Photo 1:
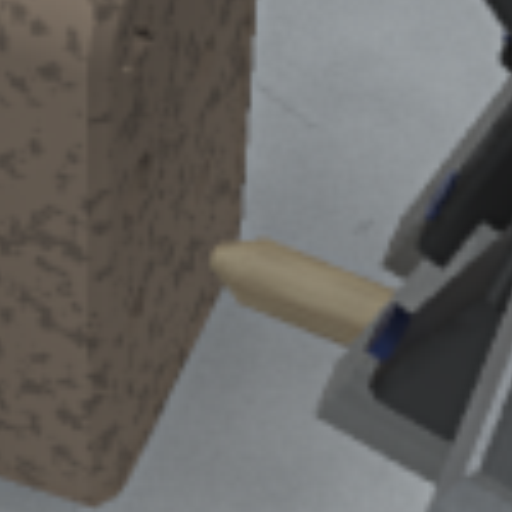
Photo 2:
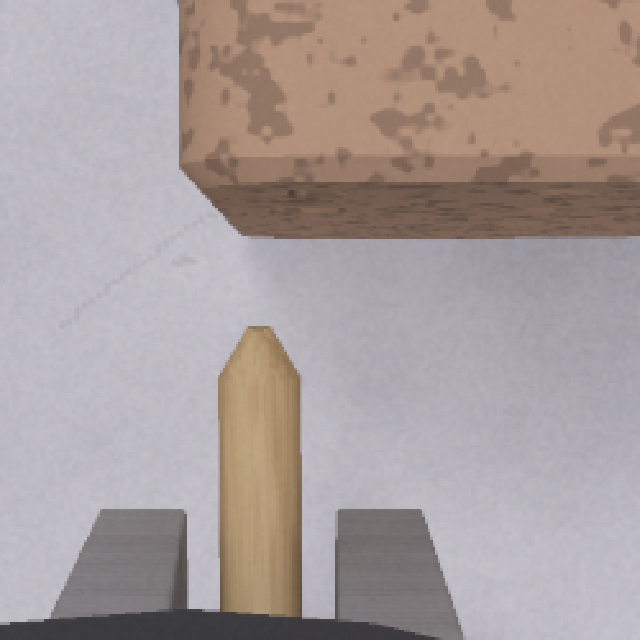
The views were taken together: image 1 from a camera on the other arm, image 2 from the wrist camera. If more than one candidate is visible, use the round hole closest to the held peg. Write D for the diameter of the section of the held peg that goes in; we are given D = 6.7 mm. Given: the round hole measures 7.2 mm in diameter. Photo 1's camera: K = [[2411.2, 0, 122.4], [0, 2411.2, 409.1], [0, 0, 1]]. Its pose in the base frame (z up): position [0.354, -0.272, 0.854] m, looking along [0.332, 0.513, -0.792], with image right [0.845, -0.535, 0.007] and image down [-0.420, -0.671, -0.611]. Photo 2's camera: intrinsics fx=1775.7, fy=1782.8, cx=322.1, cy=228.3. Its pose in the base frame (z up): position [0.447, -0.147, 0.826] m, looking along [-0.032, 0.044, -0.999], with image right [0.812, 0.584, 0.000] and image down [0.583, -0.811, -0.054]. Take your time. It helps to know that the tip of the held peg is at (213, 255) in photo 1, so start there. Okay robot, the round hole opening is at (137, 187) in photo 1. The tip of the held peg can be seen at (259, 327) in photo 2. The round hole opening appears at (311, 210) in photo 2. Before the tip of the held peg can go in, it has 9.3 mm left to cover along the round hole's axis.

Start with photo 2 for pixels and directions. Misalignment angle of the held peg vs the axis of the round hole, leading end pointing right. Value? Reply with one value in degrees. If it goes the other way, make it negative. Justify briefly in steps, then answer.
Leading end at (259, 327)
20 mm back along its center line: (260, 571)
If it were straight, that would be at (259, 579)
The difference has a component of 1.3 px right
At about 12.38 px/mm, that's 1.3 / 12.38 = 0.1 mm
Its rear end leans asin(0.1 / 20) = 0° that way
=> 0

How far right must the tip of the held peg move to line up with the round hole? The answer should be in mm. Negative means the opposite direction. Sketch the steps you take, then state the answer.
Leading end at (259, 327), round hole at (311, 210)
Gap along the axis ≈ 9.3 mm
Pushed straight in, it lands at (259, 211)
Its miss has a component of 52.5 px left
Scale that way ≈ 12.42 px/mm
Offset = 52.5 / 12.42 = 4.2 mm
=> 4.2

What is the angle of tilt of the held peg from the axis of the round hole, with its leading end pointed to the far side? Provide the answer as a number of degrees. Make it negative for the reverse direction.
-8

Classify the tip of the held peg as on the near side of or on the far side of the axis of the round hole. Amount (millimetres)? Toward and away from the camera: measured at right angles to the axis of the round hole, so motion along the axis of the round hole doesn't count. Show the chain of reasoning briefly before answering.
Photo 2: leading end at (259, 327), round hole at (311, 210)
Photo 1: leading end at (213, 255), round hole at (137, 187)
Let g be the gap along the axis, d the offset away from photo 2's camera, and s the offset to the right in photo 2
s ≈ -4.2 mm
In photo 2 it looks 9.4 mm out along the axis: 1.0 g + 0.06 d = 9.4
In photo 1 it looks 4.1 mm across the axis (down is positive): 0.67 d - 0.74 s = 4.1
Solving: g = 9.3 mm, d = 1.5 mm
=> far side, 1.5 mm

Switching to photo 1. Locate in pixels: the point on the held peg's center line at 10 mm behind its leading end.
(311, 294)

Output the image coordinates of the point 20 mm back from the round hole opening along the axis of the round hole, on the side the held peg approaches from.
(336, 246)

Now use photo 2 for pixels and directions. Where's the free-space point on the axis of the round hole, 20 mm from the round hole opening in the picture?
(311, 462)

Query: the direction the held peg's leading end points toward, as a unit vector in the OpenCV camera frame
[0.00, -1.00, -0.09]

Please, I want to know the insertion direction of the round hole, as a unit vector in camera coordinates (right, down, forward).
[0.00, -1.00, 0.05]

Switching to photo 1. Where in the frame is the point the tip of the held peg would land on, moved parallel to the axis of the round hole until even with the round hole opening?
(121, 227)

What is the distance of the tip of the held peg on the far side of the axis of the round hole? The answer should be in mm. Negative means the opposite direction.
-1.8

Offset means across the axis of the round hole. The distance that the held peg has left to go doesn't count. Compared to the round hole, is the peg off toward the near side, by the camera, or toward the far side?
Toward the near side, 1.8 mm.
